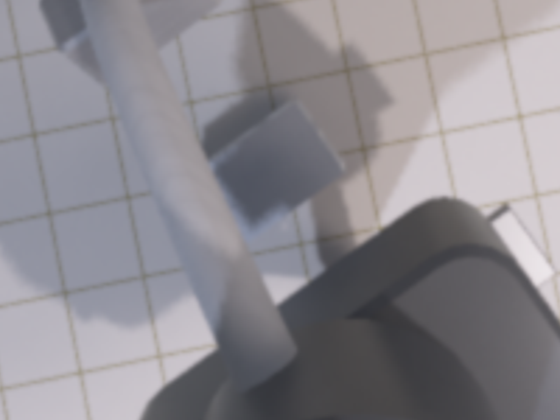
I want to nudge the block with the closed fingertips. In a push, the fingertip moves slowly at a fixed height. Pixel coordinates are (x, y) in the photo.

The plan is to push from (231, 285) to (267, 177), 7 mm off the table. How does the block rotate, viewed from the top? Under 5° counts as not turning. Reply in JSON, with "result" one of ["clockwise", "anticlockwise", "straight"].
{"result": "straight"}
